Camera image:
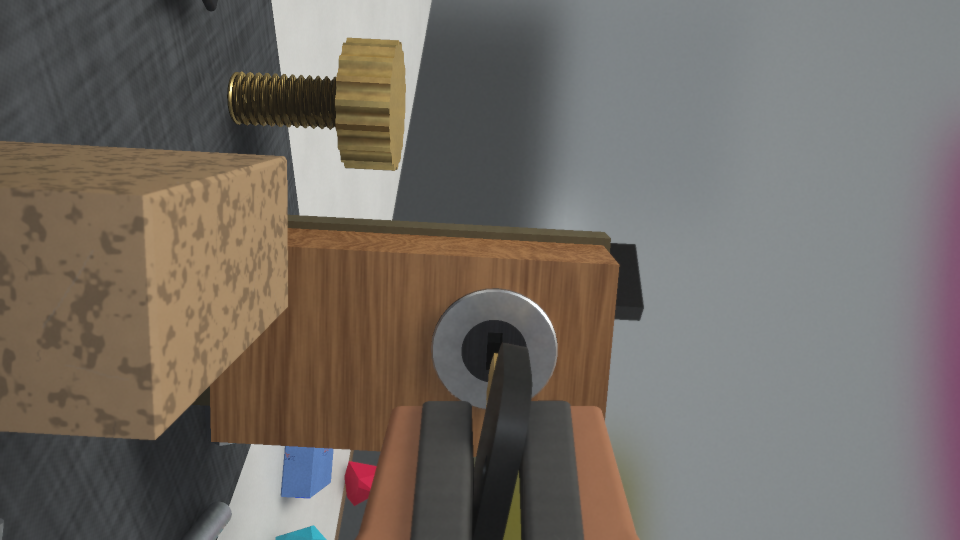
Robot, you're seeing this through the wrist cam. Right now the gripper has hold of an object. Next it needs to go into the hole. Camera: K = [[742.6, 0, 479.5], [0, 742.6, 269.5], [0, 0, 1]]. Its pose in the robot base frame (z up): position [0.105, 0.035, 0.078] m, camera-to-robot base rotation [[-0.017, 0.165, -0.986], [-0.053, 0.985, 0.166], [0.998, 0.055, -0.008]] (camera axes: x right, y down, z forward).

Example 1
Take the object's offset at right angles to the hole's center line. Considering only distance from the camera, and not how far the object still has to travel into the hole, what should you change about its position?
Move it farther from the camera

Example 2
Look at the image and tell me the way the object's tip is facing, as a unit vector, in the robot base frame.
[-1.00, -0.04, 0.00]

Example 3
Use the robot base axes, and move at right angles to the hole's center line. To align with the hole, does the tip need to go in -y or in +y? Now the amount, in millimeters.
+y, 3 mm

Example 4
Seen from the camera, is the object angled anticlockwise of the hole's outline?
No

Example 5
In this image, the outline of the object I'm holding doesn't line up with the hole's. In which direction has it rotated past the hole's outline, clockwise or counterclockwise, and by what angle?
Clockwise, 8.1°.

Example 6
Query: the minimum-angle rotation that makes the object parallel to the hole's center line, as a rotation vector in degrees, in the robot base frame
[0, 0, 0]

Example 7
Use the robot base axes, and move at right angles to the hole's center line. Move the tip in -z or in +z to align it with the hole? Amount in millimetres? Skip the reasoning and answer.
0 mm

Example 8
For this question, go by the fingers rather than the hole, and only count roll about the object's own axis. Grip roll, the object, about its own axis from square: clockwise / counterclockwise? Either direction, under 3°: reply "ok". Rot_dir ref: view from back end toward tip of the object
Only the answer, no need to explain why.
clockwise
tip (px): (497, 369)
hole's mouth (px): (494, 351)
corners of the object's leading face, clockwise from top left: (491, 361), (505, 364), (503, 376), (488, 373)
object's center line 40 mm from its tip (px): (498, 471)
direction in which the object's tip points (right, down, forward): [0.02, -0.20, 0.98]
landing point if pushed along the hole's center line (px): (496, 338)
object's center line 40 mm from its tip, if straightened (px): (498, 471)
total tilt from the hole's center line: 0.0°
